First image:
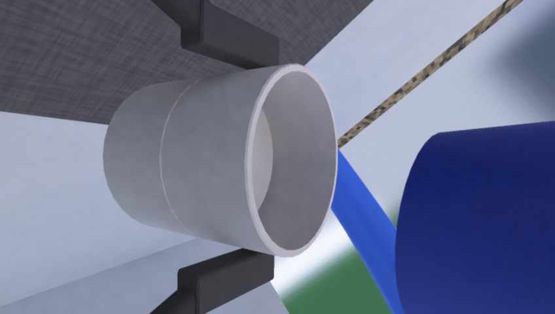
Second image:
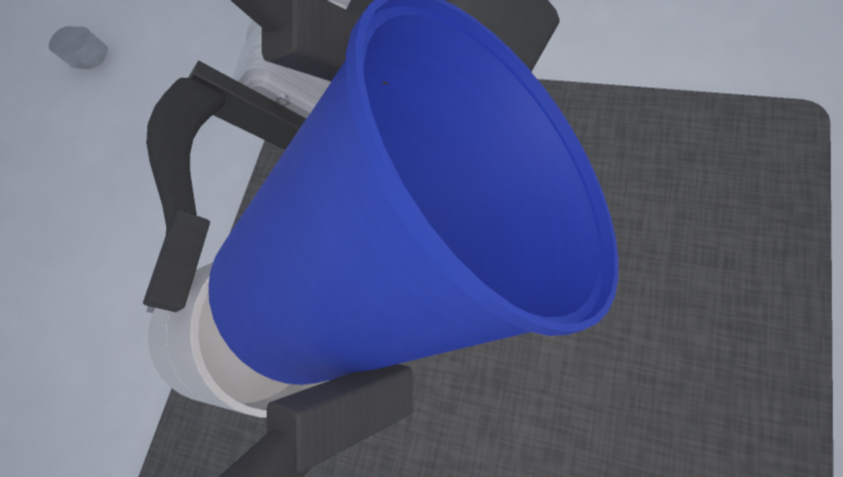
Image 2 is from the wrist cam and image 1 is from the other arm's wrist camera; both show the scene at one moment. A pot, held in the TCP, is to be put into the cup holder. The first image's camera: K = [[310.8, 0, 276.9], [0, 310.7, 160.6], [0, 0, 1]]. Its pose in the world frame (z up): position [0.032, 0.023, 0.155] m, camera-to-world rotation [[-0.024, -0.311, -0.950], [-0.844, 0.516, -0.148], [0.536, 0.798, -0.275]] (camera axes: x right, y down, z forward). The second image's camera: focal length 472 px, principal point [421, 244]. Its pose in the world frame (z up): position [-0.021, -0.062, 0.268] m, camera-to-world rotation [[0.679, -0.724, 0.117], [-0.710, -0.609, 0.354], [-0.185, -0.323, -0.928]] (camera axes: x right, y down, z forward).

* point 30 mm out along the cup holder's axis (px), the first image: [421, 165]
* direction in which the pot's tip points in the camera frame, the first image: [-0.68, -0.05, 0.73]
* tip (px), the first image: [440, 227]
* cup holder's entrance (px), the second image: [283, 326]
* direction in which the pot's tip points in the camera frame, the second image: [-0.65, 0.40, 0.64]

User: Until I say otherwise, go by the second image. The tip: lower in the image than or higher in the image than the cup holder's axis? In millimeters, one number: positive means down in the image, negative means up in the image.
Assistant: -7.3

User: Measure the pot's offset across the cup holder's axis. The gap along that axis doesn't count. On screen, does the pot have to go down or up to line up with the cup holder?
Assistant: Down
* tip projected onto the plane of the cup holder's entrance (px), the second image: [244, 306]

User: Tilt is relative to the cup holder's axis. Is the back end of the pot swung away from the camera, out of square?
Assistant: Yes

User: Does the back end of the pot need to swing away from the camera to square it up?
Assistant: No
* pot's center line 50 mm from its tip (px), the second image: [442, 197]
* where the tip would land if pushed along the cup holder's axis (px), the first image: [298, 209]
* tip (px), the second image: [298, 296]
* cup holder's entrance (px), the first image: [303, 161]
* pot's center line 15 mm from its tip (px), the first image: [529, 245]
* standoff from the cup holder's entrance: 34.5 mm

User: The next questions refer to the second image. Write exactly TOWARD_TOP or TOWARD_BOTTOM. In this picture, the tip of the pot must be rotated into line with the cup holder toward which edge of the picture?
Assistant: TOWARD_TOP

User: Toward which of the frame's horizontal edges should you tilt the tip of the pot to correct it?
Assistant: Toward the top edge

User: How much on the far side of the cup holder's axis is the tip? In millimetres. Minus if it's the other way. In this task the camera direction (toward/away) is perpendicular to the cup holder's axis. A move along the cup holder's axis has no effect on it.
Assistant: -11.2

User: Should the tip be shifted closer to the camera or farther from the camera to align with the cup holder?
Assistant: farther
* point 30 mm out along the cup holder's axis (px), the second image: [333, 321]
